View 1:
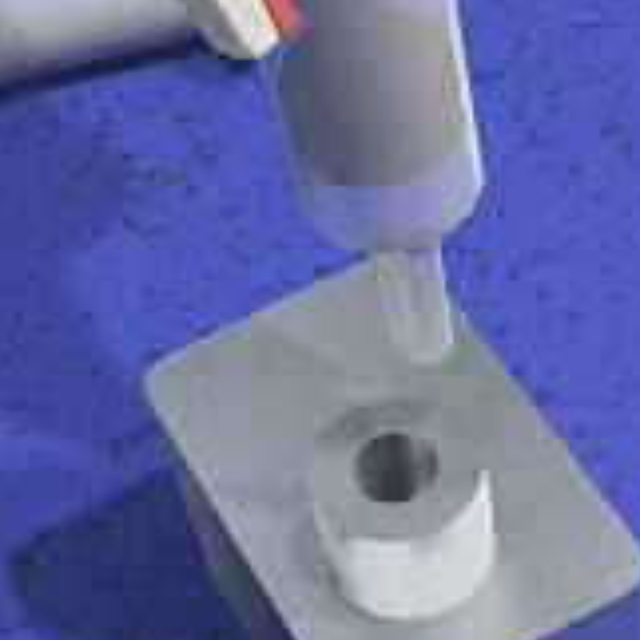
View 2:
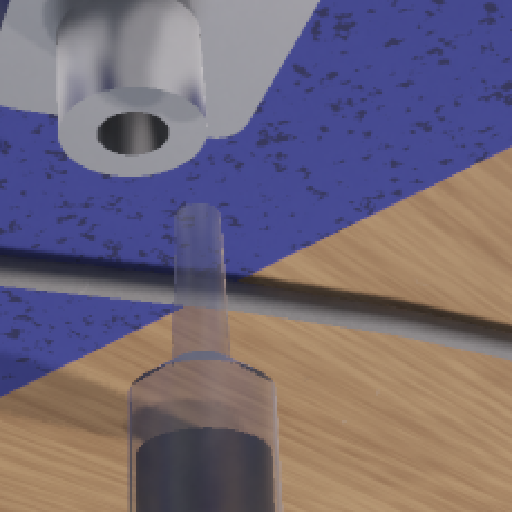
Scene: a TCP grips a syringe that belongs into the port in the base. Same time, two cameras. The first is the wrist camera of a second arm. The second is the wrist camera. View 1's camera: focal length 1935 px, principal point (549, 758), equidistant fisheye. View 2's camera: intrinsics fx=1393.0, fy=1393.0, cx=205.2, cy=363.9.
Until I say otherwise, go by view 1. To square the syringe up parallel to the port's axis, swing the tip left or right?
left
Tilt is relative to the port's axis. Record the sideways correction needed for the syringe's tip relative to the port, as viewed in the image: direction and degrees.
Left, 2.2°
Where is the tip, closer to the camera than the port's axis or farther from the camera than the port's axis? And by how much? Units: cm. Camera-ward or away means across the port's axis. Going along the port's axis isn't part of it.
0.4 cm farther
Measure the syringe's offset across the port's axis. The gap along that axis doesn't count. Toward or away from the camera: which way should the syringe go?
Toward the camera
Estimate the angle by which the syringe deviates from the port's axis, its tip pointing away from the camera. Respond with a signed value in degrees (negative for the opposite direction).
0.9
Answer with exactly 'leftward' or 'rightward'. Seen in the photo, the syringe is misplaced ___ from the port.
rightward
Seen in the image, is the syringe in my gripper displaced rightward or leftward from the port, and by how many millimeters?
Rightward, 4 mm
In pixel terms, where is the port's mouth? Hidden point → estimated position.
(394, 468)
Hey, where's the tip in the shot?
(425, 343)
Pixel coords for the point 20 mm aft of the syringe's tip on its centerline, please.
(389, 176)
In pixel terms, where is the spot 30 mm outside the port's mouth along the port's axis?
(348, 226)
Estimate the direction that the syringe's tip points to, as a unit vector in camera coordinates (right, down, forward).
[0.08, 0.43, 0.90]
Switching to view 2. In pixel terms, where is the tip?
(198, 215)
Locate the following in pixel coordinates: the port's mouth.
(133, 133)
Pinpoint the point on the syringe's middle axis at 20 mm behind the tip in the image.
(202, 402)
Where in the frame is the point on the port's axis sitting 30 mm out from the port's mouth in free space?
(146, 404)
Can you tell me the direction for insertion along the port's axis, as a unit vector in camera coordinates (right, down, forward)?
[-0.06, -0.89, 0.45]
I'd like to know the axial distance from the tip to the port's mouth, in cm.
1.0
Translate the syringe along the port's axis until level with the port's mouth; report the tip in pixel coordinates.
(191, 127)
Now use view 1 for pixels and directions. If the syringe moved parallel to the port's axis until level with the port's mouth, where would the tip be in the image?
(437, 420)
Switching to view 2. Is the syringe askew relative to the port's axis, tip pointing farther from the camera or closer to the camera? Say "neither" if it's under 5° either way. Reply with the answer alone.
neither
